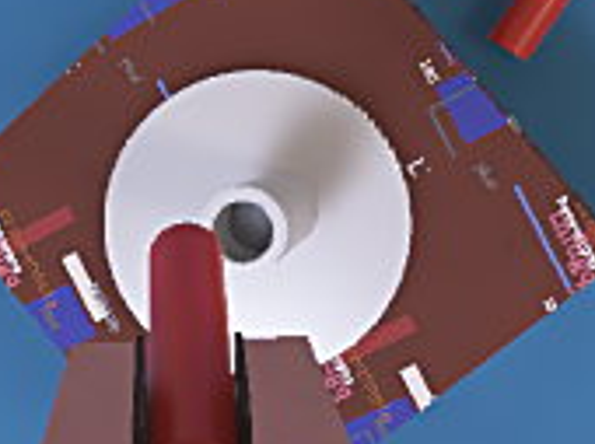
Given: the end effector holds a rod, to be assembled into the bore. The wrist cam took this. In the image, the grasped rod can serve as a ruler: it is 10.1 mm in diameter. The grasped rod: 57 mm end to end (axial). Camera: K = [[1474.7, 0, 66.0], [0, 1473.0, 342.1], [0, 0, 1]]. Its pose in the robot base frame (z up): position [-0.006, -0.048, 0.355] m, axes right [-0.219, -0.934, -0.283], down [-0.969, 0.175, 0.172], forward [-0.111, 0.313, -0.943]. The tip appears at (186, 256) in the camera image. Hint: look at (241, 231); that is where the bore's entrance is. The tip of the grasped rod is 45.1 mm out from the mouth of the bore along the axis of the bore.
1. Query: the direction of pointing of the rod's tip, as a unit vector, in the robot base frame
[0.33, 0.14, -0.93]

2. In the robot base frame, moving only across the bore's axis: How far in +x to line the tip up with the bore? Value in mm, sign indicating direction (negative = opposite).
-1

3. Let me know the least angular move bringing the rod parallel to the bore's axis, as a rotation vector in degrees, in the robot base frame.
[-8, 19, 0]

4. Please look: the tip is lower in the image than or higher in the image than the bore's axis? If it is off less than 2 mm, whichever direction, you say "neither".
neither

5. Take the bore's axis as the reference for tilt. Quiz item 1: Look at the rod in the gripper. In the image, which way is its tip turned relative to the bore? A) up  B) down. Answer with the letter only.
A

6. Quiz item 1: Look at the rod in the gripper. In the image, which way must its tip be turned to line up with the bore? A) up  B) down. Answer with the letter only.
B

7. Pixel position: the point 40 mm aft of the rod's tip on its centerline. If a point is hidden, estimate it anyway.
(191, 398)

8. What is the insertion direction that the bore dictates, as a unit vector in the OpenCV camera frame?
[0.28, -0.17, 0.94]

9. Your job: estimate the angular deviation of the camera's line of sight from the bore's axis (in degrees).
11°

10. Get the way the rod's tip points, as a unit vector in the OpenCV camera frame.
[0.06, -0.46, 0.89]

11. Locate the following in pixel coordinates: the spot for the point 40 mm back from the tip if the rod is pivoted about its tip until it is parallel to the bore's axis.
(112, 297)

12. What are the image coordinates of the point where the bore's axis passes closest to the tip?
(185, 264)

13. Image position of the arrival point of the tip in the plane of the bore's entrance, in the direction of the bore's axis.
(241, 224)
